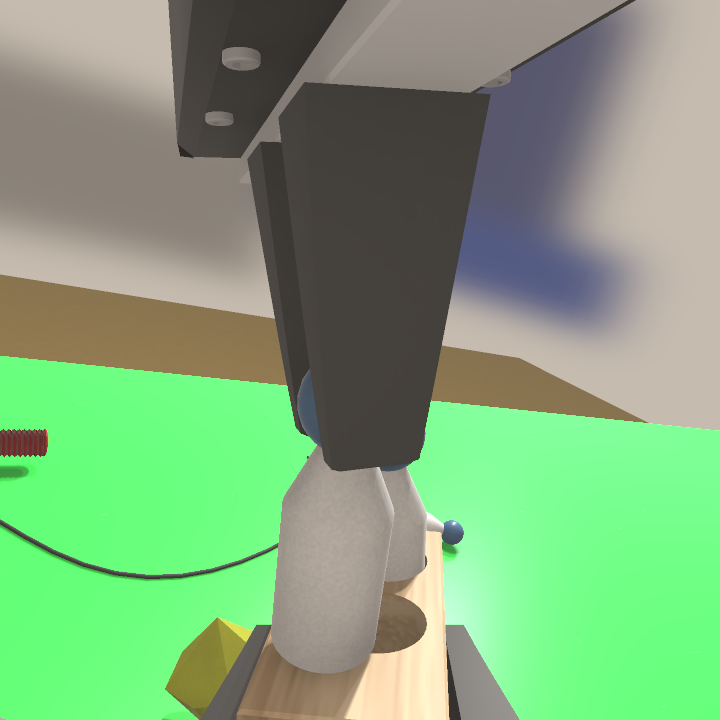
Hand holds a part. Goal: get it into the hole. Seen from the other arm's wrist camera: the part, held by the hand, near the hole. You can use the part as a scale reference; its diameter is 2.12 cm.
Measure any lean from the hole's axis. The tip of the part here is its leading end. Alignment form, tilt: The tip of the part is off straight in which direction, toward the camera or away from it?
The tip is off straight by 7° away from the camera.
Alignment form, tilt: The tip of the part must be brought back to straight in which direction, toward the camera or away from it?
The tip must be brought back 7° toward the camera.
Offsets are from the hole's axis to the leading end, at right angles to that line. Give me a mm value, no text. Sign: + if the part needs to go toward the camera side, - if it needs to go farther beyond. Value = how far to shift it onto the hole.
-8.6
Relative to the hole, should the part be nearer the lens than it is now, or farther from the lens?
Farther
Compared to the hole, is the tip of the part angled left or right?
Left.
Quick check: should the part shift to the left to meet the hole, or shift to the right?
It should shift to the right.
